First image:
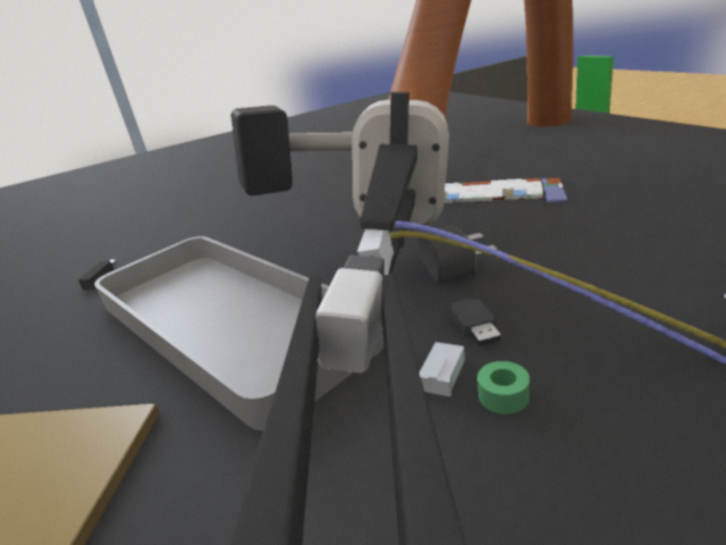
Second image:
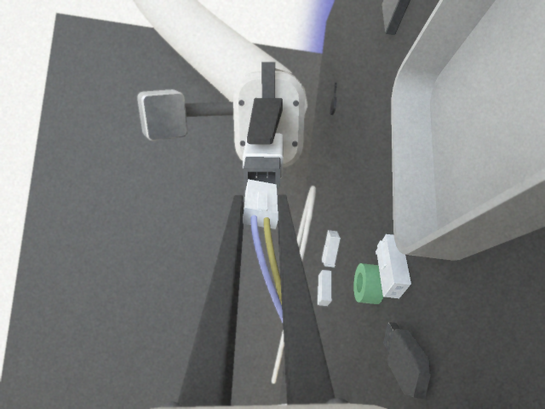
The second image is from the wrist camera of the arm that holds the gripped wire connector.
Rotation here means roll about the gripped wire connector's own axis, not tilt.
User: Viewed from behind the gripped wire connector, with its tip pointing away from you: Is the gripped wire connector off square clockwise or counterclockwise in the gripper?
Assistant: Clockwise
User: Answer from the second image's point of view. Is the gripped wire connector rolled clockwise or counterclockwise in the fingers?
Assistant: Clockwise
